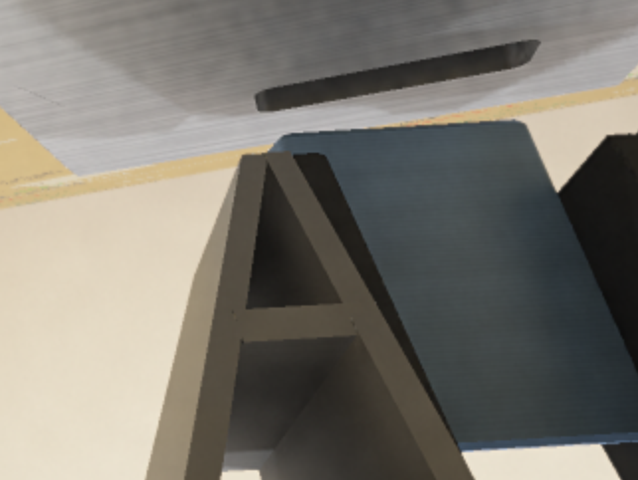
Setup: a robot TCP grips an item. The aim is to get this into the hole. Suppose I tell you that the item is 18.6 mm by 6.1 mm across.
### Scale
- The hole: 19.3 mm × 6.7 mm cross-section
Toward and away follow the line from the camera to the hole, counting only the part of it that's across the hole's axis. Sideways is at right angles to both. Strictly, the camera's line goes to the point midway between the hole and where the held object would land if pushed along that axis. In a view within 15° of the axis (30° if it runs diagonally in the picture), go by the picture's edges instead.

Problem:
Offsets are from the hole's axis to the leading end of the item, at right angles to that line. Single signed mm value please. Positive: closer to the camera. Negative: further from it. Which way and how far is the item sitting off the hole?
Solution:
-3.8

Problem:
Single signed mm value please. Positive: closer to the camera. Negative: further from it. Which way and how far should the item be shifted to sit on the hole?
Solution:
3.8

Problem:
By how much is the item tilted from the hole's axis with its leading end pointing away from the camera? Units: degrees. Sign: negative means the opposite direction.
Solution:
+3

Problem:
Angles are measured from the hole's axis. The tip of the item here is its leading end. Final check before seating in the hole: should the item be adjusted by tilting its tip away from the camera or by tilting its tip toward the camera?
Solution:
It should be adjusted by tilting its tip 3° toward the camera.

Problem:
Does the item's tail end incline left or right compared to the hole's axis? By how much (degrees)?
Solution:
Right, 1°

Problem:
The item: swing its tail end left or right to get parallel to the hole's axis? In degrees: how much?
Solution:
Left, 1°

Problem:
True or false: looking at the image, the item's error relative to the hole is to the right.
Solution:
False

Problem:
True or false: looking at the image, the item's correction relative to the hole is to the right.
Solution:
True

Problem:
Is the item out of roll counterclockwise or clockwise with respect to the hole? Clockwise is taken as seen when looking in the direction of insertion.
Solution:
Clockwise

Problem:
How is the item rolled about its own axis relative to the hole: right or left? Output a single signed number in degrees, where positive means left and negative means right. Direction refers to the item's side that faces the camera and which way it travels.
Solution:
-21
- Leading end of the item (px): (387, 138)
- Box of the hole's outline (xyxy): [253, 36, 544, 114]
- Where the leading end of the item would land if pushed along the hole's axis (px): (373, 95)
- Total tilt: 3°
